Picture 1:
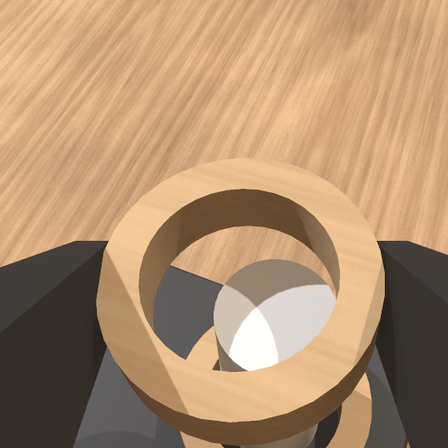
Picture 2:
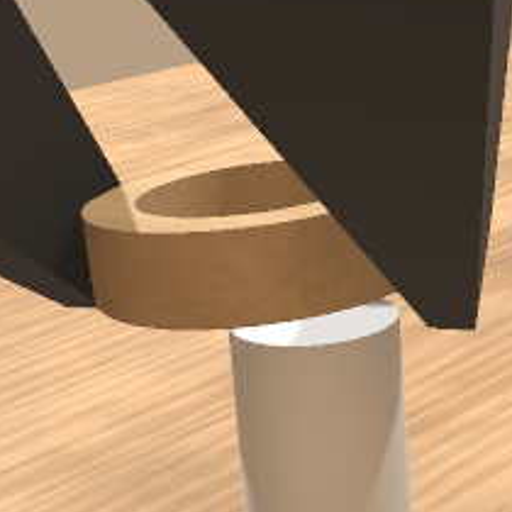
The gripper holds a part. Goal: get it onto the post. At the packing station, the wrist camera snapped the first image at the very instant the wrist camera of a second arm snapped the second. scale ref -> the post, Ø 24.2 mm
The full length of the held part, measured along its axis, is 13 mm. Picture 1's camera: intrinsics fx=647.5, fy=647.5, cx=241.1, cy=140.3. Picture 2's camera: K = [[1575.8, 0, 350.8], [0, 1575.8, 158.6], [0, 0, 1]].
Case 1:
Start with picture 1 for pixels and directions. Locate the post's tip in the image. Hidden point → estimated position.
(276, 314)

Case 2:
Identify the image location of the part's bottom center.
(244, 305)

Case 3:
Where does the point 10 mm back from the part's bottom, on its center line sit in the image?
(239, 279)

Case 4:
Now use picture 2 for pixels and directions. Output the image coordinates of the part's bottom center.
(268, 275)

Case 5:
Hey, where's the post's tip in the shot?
(313, 317)

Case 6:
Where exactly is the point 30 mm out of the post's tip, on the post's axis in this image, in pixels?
(297, 109)

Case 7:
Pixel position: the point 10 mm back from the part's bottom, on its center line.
(258, 206)

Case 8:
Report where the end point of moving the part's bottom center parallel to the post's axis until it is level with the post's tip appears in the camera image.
(271, 318)

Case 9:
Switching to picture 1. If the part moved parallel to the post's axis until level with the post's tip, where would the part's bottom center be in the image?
(245, 319)

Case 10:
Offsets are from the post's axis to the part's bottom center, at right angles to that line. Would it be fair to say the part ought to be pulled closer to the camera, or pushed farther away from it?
pushed

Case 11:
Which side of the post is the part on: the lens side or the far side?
the lens side

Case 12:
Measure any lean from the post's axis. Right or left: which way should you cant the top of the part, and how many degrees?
Right, 3 degrees

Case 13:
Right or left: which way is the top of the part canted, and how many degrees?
Left, 3 degrees

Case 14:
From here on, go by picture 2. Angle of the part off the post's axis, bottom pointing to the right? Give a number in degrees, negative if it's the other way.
3

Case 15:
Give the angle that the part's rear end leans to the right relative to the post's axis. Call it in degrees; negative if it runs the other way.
-3
